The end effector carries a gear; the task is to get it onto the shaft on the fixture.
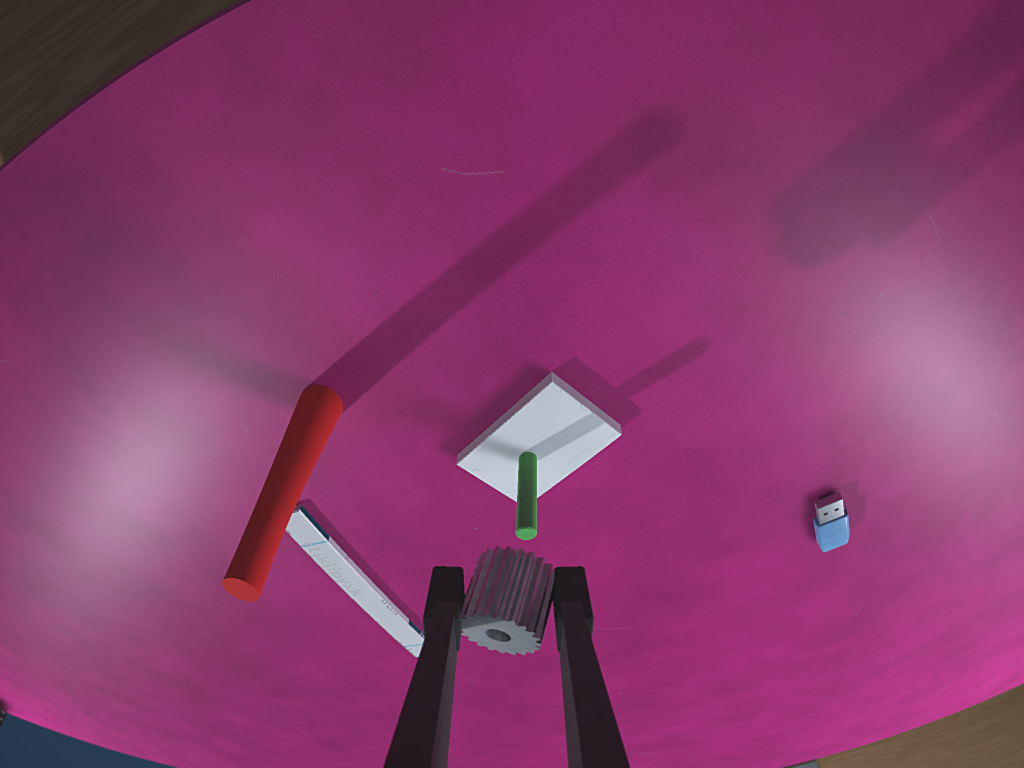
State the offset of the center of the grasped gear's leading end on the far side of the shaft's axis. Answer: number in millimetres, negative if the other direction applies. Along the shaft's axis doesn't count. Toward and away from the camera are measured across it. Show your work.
Leading end at (517, 569), shaft at (526, 534)
Gap along the axis ≈ 23.6 mm
Pushed straight on, it lands at (520, 505)
Its miss has a component of 29.2 px toward the camera
Scale that way ≈ 2.15 px/mm
Offset = 29.2 / 2.15 = 13.6 mm
Answer: -13.6

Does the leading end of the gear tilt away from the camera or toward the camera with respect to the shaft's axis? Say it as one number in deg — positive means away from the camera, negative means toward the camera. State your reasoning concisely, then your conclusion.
Leading end at (517, 569)
20 mm back along its center line: (498, 635)
If it were straight, that would be at (515, 634)
The difference has a component of 3.1 px away from the camera
At about 1.94 px/mm, that's 3.1 / 1.94 = 1.6 mm
Its back end leans asin(1.6 / 20) = 5° that way, so its leading end points toward the camera
Answer: -5

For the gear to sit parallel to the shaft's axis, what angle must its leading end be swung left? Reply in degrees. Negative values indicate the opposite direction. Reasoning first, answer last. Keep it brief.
Leading end at (517, 569)
20 mm back along its center line: (498, 635)
If it were straight, that would be at (515, 634)
The difference has a component of 17.5 px left
At about 4.09 px/mm, that's 17.5 / 4.09 = 4.3 mm
Its back end leans asin(4.3 / 20) = 12° that way, so its leading end points right
Answer: 12

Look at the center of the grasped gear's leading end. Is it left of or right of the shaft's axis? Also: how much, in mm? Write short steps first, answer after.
Leading end at (517, 569), shaft at (526, 534)
Gap along the axis ≈ 23.6 mm
Pushed straight on, it lands at (520, 505)
Its miss has a component of 6.9 px left
Scale that way ≈ 3.32 px/mm
Offset = 6.9 / 3.32 = 2.1 mm
Answer: left, 2.1 mm
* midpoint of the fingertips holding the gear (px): (508, 584)
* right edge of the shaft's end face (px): (535, 534)
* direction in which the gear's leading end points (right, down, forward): [0.25, -0.63, 0.74]
